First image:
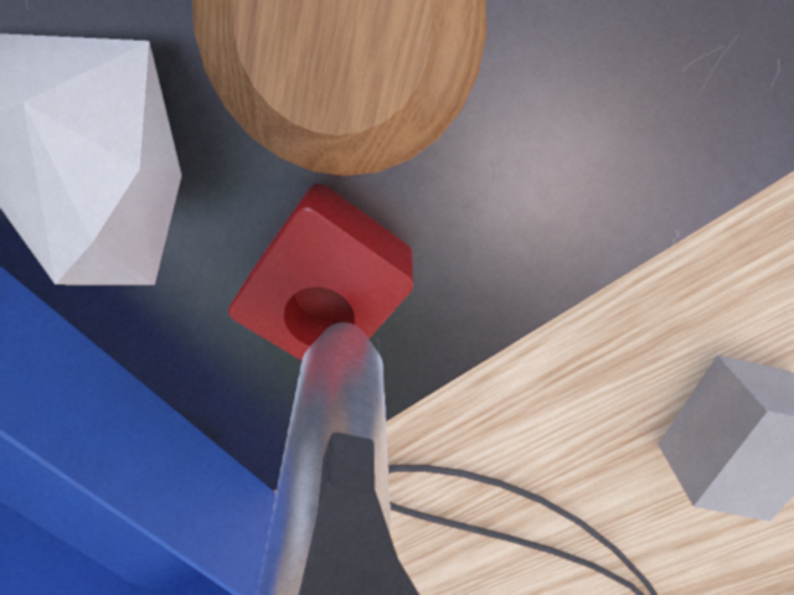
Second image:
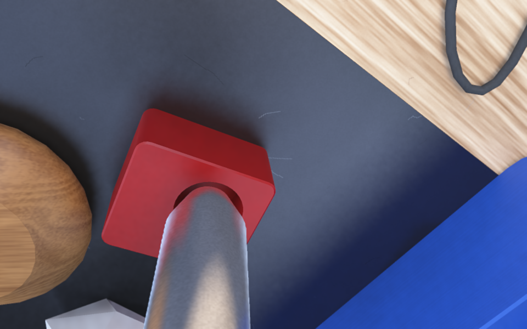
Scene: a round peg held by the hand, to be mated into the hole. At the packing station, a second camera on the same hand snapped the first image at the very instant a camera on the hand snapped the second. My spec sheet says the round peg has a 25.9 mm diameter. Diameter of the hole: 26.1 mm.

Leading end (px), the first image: (344, 343)
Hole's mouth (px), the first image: (319, 318)
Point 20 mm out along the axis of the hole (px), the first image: (310, 350)
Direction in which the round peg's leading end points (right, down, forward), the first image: [-0.05, -0.45, 0.89]
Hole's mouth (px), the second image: (208, 211)
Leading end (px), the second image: (207, 206)
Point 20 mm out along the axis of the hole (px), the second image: (209, 245)
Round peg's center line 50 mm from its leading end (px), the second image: (199, 309)
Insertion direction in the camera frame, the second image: [-0.11, -0.51, 0.85]
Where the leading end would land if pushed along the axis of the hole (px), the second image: (207, 187)
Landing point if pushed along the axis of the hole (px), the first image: (347, 324)
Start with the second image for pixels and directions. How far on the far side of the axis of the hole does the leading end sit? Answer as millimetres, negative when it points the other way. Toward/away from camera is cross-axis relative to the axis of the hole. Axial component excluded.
-10.6
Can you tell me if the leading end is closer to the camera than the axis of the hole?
Yes
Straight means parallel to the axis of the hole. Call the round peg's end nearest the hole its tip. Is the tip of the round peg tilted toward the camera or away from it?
away
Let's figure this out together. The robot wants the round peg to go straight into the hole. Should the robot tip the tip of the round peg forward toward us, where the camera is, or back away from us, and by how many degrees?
Forward toward us, 4 degrees.
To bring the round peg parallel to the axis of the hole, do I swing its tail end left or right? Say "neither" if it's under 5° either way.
neither
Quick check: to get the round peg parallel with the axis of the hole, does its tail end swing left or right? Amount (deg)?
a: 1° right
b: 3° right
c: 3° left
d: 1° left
b
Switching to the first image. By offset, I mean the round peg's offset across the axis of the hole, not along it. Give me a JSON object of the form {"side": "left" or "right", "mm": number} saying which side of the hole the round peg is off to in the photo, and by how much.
{"side": "right", "mm": 10.6}
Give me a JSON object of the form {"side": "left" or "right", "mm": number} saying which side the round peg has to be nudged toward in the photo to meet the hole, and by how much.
{"side": "left", "mm": 10.6}
